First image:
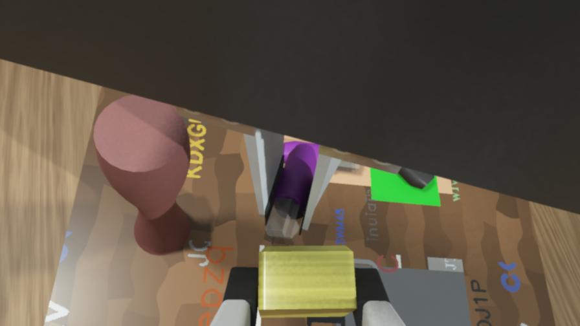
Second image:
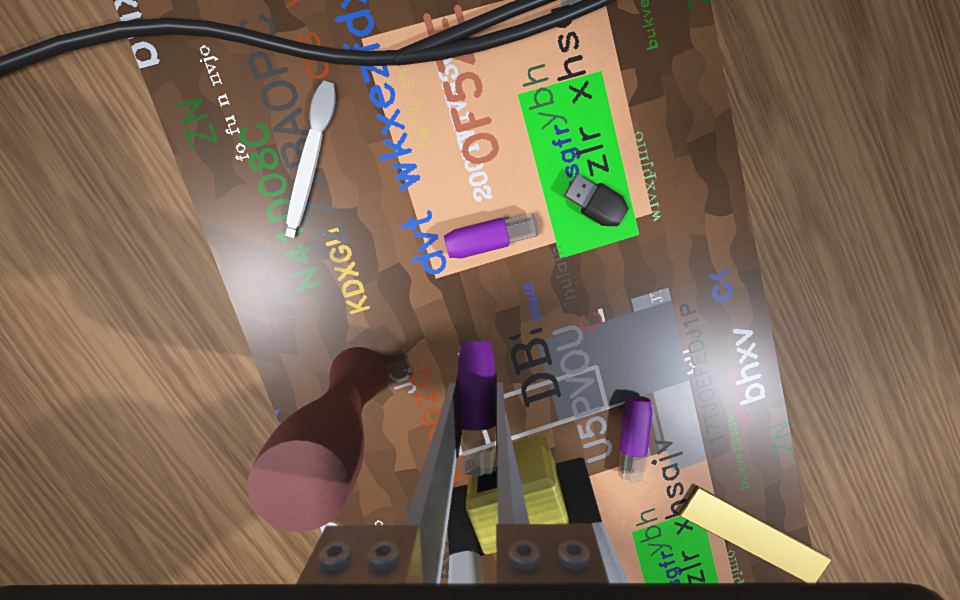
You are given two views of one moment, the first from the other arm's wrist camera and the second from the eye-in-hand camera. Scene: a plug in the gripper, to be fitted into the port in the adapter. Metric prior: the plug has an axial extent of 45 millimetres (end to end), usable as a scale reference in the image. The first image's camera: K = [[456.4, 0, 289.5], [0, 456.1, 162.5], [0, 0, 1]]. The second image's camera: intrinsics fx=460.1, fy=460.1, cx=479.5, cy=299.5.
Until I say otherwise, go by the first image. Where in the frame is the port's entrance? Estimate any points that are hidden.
(283, 251)
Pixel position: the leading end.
(277, 240)
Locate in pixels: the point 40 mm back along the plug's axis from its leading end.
(302, 162)
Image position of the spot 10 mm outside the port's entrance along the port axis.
(282, 223)
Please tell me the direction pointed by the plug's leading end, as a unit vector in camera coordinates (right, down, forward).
[-0.24, 0.69, -0.68]
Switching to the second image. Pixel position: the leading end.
(478, 471)
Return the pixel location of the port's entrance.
(487, 479)
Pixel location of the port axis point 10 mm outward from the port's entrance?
(478, 455)
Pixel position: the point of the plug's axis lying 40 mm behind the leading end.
(476, 356)
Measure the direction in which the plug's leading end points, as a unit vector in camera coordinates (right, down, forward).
[0.02, 0.99, -0.12]
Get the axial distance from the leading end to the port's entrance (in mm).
4.0 mm
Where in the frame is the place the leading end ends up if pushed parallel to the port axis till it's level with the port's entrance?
(482, 480)
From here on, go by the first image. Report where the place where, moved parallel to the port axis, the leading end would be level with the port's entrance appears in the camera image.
(277, 251)
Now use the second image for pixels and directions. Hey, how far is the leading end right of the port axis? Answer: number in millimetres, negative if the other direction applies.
-1.9
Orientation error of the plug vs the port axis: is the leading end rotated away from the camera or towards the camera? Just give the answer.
towards
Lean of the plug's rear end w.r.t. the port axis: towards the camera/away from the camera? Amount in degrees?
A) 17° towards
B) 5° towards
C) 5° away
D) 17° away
D
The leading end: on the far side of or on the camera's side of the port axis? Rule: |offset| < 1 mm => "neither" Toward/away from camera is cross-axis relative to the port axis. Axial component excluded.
neither
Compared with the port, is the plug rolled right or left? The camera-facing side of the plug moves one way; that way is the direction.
left
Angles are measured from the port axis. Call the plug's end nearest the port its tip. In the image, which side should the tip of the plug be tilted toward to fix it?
Right
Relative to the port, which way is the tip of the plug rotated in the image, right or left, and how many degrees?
Left, 20 degrees
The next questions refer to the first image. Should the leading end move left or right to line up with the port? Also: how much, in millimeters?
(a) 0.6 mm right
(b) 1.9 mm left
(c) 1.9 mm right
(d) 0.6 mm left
c
